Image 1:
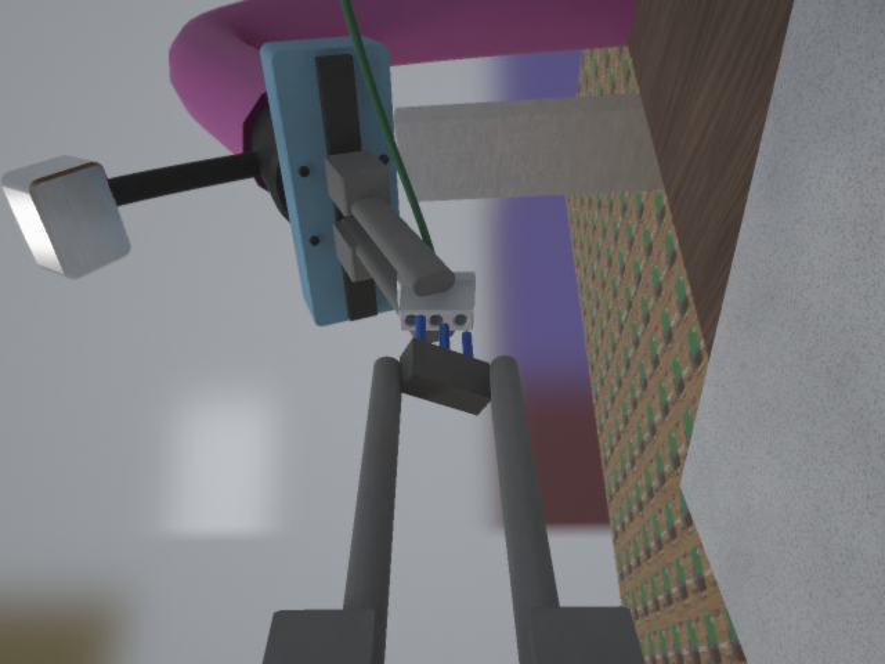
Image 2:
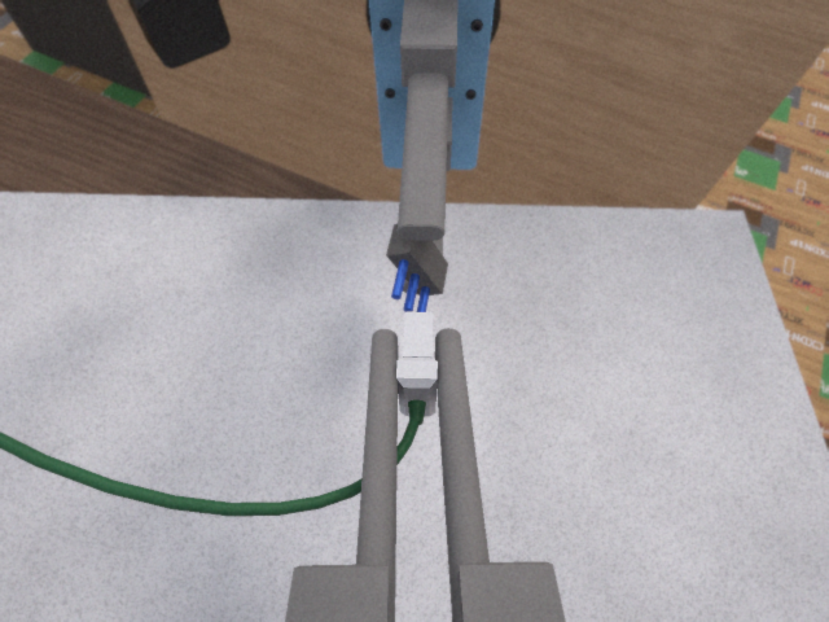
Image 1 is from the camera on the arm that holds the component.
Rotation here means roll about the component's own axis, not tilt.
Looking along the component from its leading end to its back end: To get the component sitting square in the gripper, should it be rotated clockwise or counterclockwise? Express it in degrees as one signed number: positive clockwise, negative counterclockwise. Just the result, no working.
27
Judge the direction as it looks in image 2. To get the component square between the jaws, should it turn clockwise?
Yes
